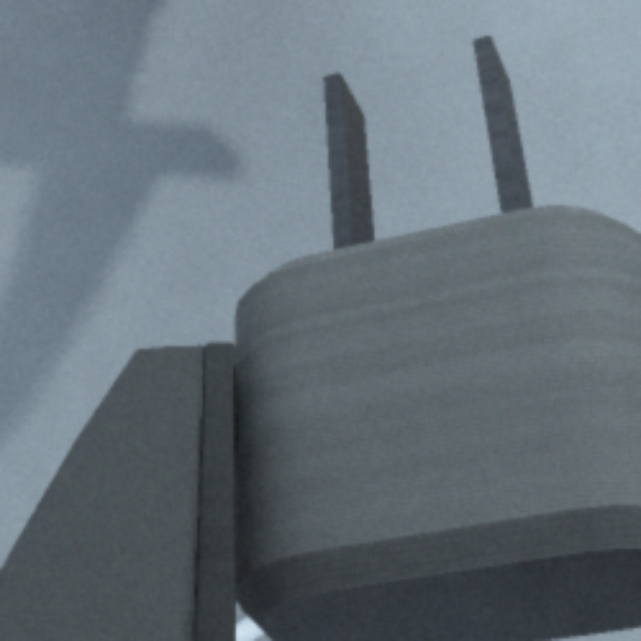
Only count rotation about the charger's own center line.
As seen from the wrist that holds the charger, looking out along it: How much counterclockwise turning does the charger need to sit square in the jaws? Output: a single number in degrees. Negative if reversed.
-19
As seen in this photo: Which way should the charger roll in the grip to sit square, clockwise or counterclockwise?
Clockwise
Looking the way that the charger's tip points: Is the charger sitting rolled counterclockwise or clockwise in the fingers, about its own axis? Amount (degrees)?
Counterclockwise, 19°
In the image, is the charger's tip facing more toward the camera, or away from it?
Away
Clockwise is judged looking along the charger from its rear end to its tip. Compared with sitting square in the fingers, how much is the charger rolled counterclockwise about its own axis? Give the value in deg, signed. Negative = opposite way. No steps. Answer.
19
